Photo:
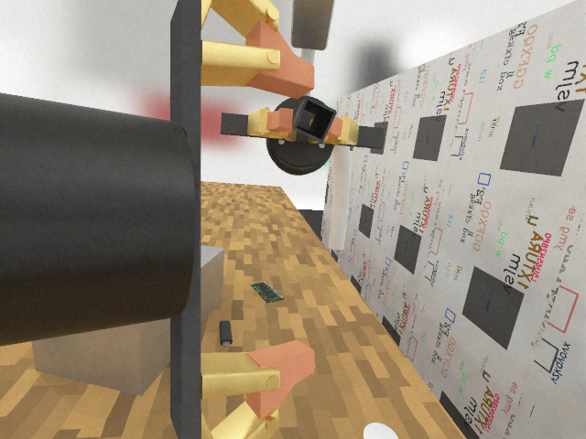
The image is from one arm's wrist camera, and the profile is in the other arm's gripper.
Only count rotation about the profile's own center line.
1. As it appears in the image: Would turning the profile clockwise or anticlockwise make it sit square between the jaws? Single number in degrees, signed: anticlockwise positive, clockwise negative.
19
